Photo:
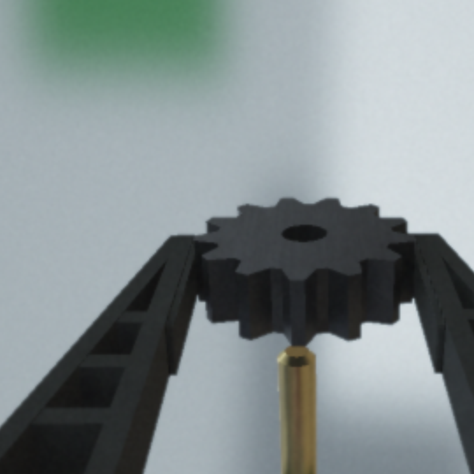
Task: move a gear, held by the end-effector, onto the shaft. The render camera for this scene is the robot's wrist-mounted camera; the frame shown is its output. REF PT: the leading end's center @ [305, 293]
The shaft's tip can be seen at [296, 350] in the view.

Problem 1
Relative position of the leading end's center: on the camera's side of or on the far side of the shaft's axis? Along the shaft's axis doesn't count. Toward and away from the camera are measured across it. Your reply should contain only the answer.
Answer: Camera's side
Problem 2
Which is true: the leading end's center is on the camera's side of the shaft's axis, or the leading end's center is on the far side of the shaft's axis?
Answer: Camera's side
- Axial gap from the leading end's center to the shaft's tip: 0.0142 m
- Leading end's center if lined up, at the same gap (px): [295, 275]
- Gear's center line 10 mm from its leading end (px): [304, 235]
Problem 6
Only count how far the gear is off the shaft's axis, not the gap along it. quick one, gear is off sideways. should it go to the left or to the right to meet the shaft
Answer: to the left
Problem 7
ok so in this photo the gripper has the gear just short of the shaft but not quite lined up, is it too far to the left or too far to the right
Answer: too far to the right
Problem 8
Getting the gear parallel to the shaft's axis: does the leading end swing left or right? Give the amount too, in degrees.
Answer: 0°
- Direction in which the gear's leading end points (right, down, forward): [0.03, 0.90, 0.43]
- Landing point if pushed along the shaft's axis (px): [306, 371]
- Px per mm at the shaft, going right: 5.8
